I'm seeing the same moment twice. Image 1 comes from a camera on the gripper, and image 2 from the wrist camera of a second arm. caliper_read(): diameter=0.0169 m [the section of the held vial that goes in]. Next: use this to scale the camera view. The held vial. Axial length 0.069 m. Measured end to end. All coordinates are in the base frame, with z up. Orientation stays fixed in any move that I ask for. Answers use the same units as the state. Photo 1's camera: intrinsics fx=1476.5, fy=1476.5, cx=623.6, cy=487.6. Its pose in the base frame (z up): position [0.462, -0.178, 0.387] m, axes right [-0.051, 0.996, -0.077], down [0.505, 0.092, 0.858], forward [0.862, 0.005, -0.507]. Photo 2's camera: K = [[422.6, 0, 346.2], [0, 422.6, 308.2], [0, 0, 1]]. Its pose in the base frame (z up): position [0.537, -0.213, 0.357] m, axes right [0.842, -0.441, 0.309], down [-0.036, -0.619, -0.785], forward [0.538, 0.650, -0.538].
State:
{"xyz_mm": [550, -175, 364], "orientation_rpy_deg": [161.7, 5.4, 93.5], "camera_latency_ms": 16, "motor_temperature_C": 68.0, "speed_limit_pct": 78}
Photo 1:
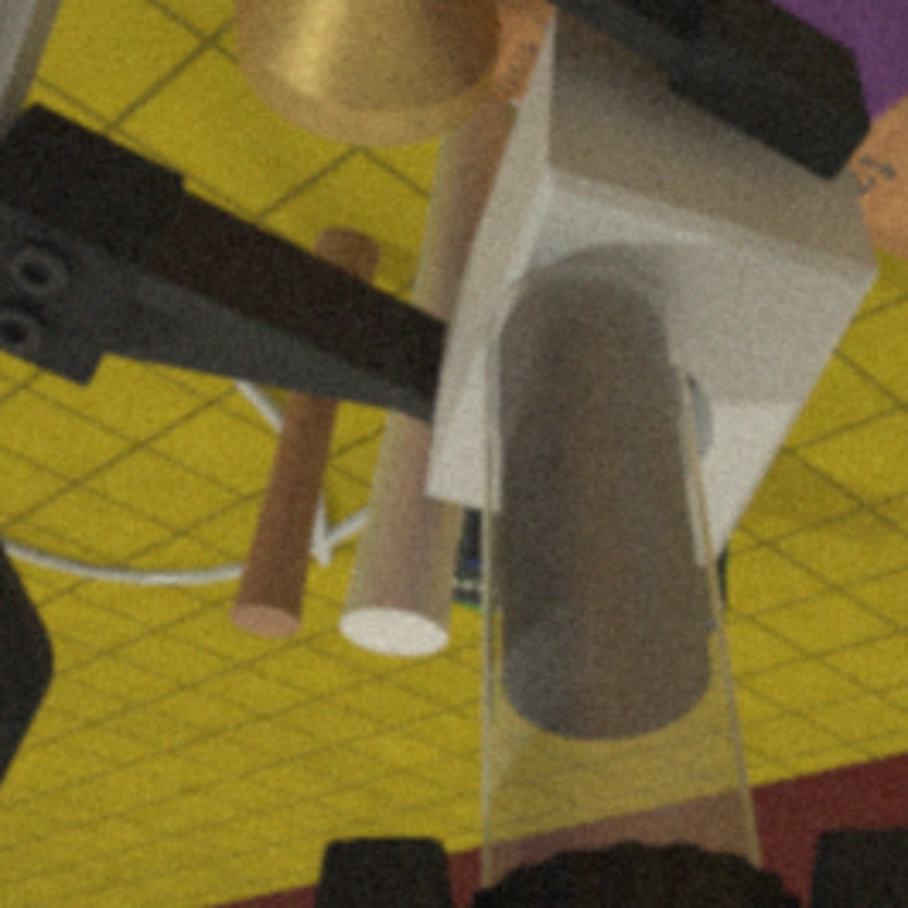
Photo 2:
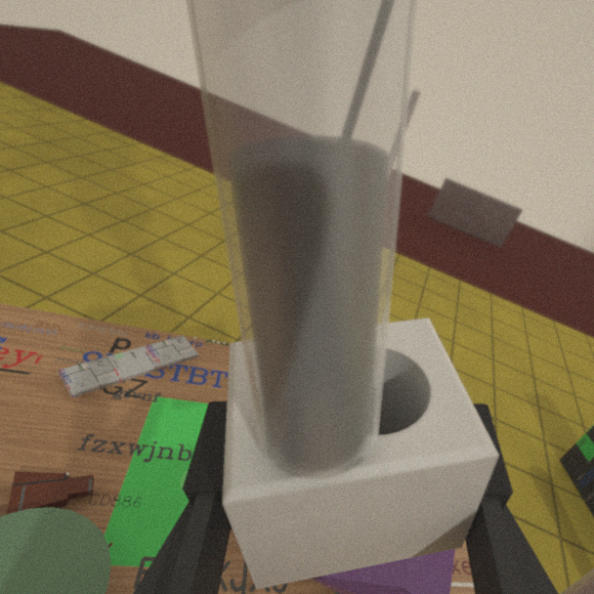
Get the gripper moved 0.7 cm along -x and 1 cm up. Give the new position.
[543, -175, 374]
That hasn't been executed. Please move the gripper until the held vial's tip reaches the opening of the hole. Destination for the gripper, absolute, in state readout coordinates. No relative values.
[561, -171, 367]
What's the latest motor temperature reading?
68.0 C
